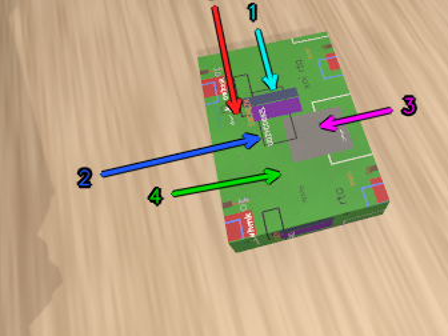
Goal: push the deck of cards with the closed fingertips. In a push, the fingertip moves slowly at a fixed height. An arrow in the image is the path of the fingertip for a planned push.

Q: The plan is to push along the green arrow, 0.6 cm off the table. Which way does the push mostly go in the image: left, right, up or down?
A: right

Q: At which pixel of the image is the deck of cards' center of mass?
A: [285, 132]

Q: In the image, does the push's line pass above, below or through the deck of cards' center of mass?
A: Below it

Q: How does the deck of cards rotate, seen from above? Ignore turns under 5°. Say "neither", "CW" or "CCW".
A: CCW
